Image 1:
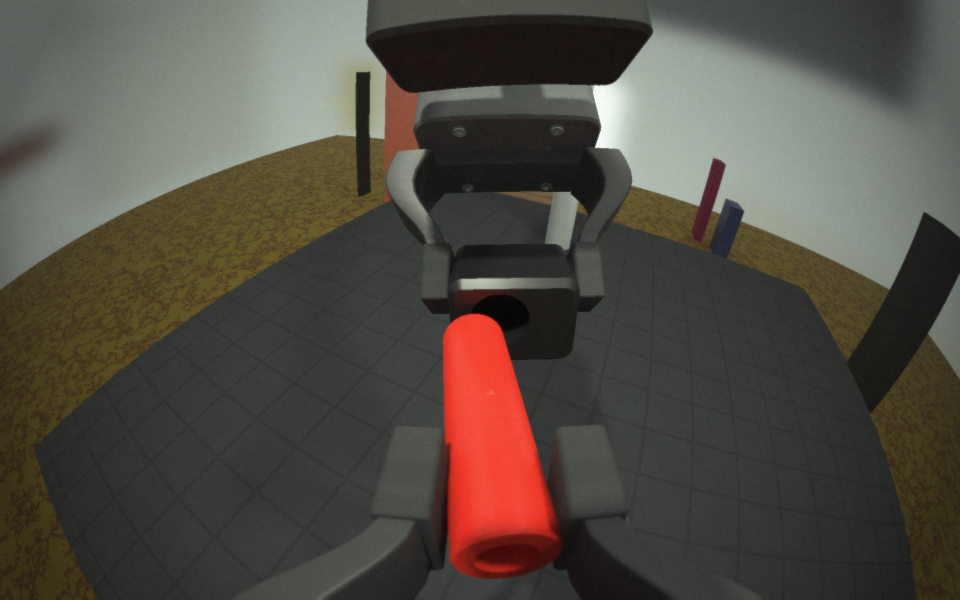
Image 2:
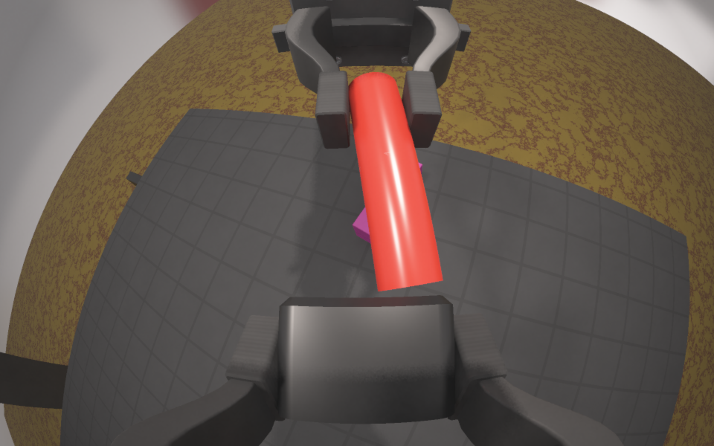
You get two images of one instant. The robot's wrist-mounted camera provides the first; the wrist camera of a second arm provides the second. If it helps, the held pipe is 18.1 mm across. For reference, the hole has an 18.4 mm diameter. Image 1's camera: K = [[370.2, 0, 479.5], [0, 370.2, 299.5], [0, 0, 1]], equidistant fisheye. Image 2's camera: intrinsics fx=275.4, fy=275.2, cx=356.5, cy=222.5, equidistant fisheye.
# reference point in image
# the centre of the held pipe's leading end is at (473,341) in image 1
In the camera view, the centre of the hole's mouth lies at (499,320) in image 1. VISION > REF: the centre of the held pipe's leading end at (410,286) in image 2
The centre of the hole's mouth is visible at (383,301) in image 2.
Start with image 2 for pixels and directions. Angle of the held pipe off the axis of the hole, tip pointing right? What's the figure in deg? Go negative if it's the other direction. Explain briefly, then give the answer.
Tip at (410,286)
50 mm back along its center line: (380,129)
If it were straight, that would be at (399,138)
The difference has a component of 17.5 px left
At about 2.97 px/mm, that's 17.5 / 2.97 = 5.9 mm
Its rear end leans asin(5.9 / 50) = 7° that way, so its tip points right
Final answer: +7
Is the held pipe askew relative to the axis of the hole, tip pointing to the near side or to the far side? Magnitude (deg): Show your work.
Tip at (410,286)
50 mm back along its center line: (380,129)
If it were straight, that would be at (399,138)
The difference has a component of 12.3 px to the near side
At about 1.87 px/mm, that's 12.3 / 1.87 = 6.6 mm
Its rear end leans asin(6.6 / 50) = 8° that way, so its tip points to the far side
Final answer: 8° to the far side
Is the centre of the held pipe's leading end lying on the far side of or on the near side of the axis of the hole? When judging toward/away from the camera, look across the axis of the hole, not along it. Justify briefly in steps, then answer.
Image 2: tip at (410,286), hole at (383,301)
Image 1: tip at (473,341), hole at (499,320)
Let g be the gap along the axis, d the offset away from image 2's camera, and s the offset to the right in image 2
s ≈ 7.4 mm
In image 2 it looks 4.0 mm out along the axis: 1.0 g - 0.09 d = 4.0
In image 1 it looks 6.1 mm out along the axis: 0.57 g + 0.82 d - 0.1 s = 6.1
Solving: g = 4.5 mm, d = 5.2 mm
Final answer: far side
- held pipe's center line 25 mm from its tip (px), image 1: (481,393)
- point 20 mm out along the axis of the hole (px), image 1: (500,364)
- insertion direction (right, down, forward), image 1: [0.04, -0.52, 0.85]
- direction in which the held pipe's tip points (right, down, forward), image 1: [-0.09, -0.41, 0.91]
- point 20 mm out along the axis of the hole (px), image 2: (381,227)
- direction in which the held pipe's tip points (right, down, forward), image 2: [0.14, 0.96, -0.25]
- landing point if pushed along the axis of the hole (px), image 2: (411,302)
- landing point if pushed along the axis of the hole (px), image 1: (474,332)
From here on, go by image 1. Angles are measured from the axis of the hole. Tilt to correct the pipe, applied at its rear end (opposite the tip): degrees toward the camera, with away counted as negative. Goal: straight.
-7°
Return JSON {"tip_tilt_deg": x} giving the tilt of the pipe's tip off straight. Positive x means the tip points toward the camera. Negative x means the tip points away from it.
{"tip_tilt_deg": -7}
